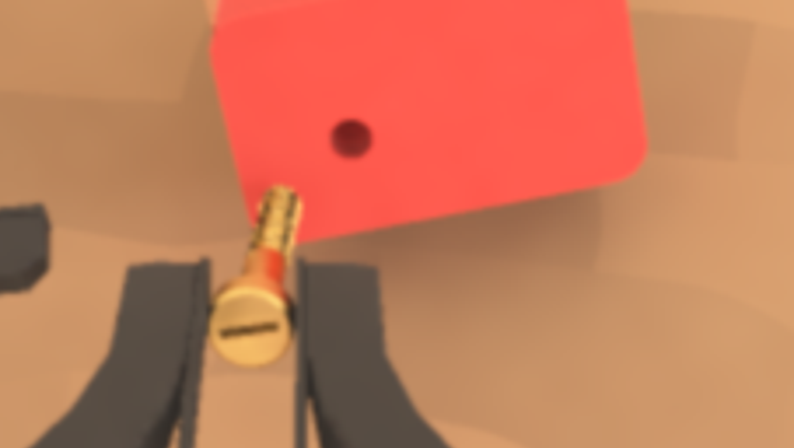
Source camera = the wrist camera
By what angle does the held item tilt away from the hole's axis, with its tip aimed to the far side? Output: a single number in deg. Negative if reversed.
0
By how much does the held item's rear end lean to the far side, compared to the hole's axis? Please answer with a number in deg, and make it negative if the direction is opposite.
0
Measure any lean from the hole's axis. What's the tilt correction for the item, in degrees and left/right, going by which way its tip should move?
5° left
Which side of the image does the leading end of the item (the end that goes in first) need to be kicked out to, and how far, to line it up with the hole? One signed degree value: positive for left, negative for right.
5°
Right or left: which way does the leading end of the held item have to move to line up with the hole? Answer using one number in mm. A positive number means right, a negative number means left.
7
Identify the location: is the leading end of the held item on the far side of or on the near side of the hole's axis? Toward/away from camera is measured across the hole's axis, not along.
Far side
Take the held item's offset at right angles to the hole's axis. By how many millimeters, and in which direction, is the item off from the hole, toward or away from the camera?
6 mm away from the camera
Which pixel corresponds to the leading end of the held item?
(281, 203)
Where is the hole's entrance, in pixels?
(351, 139)
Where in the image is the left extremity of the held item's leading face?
(261, 203)
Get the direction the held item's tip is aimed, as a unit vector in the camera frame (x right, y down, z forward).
[0.08, -0.40, 0.91]
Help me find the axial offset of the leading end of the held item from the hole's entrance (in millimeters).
2 mm
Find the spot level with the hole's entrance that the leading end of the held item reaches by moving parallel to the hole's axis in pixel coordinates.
(281, 194)
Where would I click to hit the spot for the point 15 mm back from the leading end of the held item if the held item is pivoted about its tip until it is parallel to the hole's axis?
(280, 266)
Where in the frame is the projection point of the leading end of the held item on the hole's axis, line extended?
(351, 147)
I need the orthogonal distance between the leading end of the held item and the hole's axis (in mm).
9 mm
